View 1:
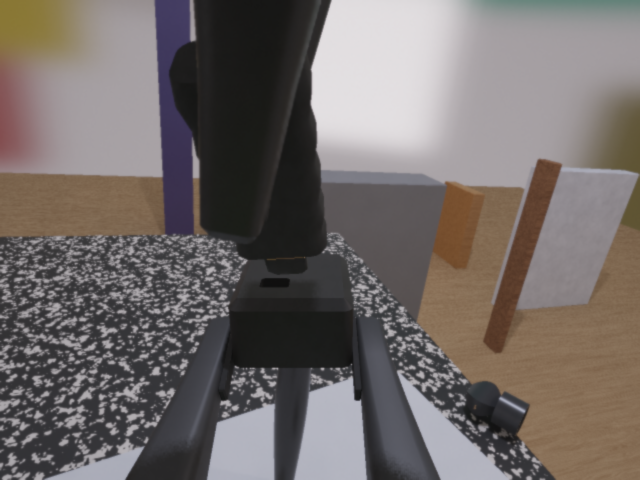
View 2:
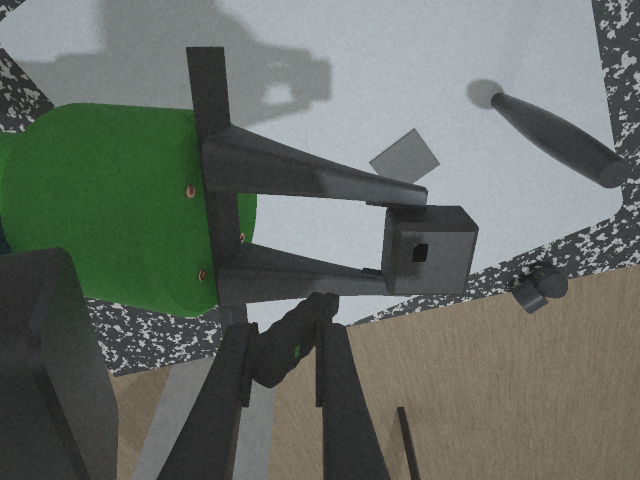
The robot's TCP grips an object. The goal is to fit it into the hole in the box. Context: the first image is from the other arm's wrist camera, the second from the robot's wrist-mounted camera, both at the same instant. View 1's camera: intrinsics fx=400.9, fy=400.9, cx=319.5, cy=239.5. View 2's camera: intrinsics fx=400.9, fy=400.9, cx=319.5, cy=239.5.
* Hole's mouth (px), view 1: (274, 282)
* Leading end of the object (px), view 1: (289, 266)
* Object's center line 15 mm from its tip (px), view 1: (273, 200)
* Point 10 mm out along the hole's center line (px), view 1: (272, 242)
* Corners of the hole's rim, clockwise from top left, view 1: (261, 278), (290, 278), (288, 287), (258, 287)
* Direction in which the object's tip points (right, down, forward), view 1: [0.07, 0.58, 0.81]
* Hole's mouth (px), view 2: (420, 252)
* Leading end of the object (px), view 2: (335, 300)
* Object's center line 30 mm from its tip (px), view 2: (270, 358)
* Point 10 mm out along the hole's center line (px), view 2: (428, 268)
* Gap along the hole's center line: 17.6 mm
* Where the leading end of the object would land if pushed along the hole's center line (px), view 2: (332, 268)
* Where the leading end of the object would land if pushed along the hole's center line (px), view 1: (292, 361)
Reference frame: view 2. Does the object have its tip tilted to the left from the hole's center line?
No
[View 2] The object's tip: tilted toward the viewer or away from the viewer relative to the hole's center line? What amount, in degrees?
Away, 15°
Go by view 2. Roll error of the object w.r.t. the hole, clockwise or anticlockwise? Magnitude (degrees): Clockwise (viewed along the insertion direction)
0°
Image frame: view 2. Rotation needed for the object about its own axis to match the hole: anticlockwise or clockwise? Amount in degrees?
0°
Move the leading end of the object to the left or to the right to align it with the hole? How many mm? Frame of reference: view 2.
Right, 28.4 mm
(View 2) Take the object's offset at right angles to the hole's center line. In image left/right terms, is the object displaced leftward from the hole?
Yes
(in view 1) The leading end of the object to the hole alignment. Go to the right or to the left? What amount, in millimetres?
Left, 2.8 mm
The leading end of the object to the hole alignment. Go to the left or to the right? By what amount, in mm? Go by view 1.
Left, 2.8 mm
